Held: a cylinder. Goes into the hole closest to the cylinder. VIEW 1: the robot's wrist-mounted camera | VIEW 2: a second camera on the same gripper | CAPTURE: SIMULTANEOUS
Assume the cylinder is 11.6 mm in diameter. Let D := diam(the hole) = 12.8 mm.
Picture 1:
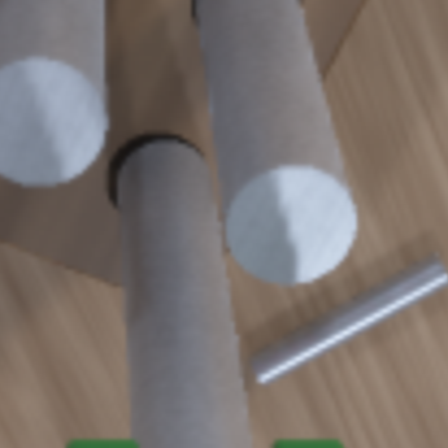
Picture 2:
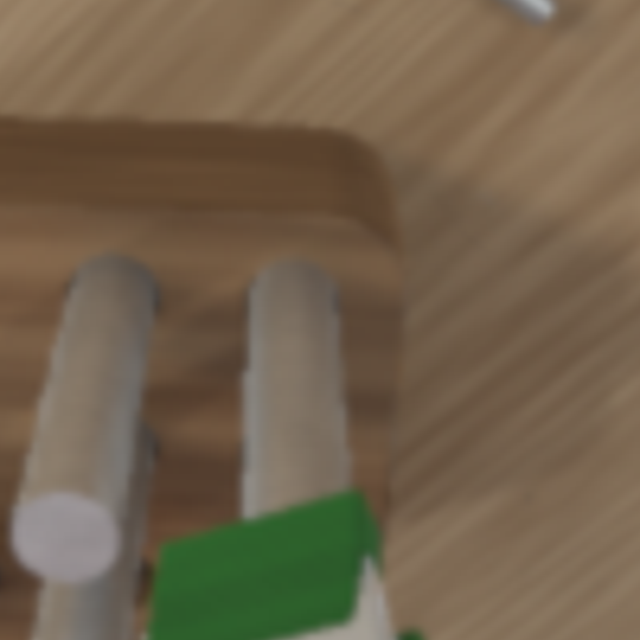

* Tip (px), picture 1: [164, 184]
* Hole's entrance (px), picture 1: [157, 180]
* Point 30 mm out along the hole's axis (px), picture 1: [165, 299]
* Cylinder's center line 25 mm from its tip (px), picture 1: [175, 285]
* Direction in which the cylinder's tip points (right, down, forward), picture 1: [-0.02, -0.59, 0.81]
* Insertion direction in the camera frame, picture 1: [0.00, -0.58, 0.82]
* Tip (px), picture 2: [293, 297]
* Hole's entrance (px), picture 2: [292, 303]
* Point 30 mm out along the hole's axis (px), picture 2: [292, 417]
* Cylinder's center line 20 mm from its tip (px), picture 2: [294, 367]
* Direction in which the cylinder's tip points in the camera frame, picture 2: [0.04, -0.54, 0.84]
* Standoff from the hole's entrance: 0 mm
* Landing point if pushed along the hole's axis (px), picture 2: [293, 296]
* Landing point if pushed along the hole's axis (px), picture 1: [164, 183]
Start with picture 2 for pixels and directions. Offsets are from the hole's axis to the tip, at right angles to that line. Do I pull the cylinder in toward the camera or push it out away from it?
Push it out away from the camera, 1 mm.
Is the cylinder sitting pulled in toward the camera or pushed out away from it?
Pulled in toward the camera, 1 mm.
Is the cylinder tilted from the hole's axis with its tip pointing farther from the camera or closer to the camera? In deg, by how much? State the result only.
1° farther
